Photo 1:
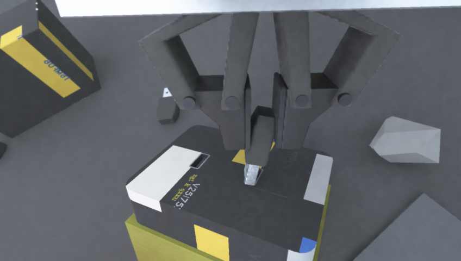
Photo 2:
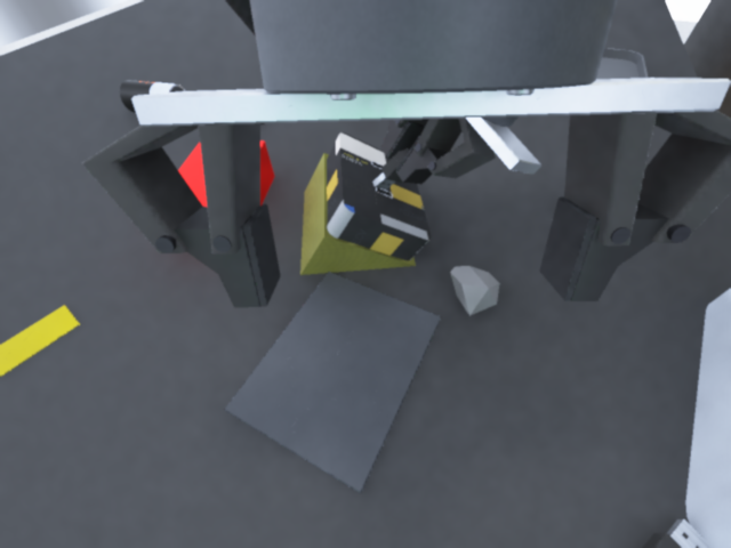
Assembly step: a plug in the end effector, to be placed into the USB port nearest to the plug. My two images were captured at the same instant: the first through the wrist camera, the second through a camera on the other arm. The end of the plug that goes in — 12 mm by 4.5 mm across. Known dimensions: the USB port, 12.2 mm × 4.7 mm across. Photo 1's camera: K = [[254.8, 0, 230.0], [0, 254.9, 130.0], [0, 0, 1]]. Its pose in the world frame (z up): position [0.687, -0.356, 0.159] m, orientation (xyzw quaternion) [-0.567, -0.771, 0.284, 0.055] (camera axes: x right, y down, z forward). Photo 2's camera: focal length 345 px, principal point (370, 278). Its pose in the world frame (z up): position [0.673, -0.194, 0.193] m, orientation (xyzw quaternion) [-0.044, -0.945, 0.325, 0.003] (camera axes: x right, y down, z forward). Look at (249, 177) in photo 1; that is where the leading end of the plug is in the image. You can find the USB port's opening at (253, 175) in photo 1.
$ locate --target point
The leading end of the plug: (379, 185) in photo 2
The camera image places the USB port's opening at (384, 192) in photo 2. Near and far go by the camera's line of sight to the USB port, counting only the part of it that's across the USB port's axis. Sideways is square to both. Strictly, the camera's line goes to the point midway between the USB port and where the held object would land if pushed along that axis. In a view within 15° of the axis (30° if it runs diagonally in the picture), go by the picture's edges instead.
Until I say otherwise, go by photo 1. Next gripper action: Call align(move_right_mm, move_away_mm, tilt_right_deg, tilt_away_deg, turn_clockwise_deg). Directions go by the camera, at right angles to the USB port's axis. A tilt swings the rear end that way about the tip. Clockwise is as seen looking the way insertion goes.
align(2.2, 4.9, -11, -7, 23)

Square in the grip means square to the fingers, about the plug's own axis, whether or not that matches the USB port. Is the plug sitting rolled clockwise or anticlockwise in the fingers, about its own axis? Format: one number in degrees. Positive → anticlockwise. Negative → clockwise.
-1
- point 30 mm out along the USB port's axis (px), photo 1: (255, 122)
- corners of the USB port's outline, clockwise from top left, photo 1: (253, 167), (262, 169), (253, 184), (244, 182)
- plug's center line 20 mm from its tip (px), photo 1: (258, 140)
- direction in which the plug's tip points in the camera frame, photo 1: [-0.18, 0.89, 0.41]
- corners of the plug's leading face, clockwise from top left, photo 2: (372, 181), (384, 184), (386, 190), (374, 187)
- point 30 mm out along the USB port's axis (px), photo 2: (408, 157)
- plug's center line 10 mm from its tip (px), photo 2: (389, 177)
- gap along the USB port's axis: 0.3 cm
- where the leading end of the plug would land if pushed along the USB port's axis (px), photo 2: (377, 189)
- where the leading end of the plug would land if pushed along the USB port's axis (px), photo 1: (248, 182)
